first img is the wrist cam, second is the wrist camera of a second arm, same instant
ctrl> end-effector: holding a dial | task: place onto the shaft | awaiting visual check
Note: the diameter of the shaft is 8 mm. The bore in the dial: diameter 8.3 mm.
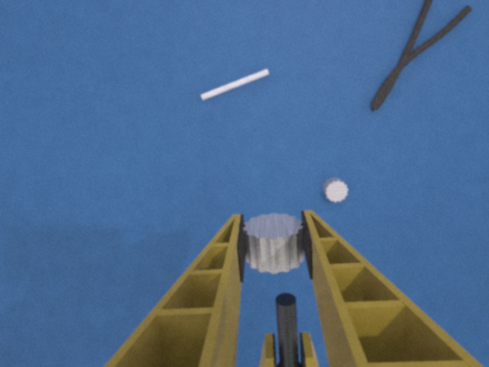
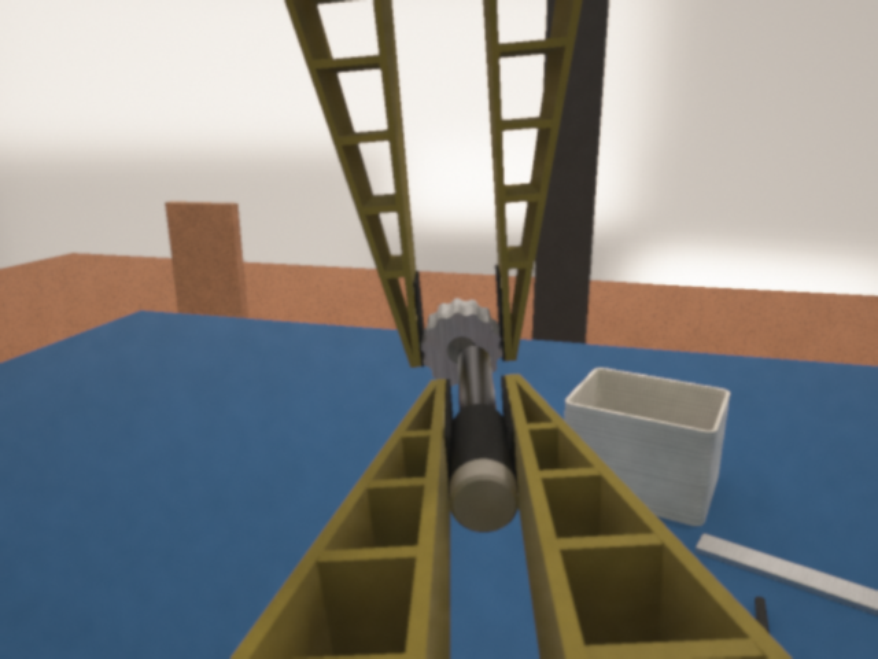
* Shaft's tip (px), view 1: (285, 299)
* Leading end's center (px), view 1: (274, 257)
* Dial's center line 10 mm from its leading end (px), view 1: (273, 233)
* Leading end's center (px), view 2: (461, 350)
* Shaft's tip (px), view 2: (474, 360)
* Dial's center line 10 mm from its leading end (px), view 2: (461, 338)
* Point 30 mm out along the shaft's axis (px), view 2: (471, 321)
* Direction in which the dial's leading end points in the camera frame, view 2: [-0.03, 0.32, -0.95]
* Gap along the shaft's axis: 16.6 mm
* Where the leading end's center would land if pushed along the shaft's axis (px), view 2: (462, 375)
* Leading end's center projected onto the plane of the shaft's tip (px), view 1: (277, 293)

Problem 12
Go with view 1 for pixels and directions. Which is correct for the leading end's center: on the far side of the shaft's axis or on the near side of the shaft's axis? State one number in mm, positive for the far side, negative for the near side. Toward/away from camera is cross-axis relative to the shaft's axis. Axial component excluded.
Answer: 3.7

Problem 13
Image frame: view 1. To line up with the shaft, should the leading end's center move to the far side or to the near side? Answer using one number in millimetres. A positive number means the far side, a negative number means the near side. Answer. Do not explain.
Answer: -3.7

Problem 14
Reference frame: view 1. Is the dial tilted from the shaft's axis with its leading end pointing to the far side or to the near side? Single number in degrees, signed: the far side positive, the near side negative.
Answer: -1
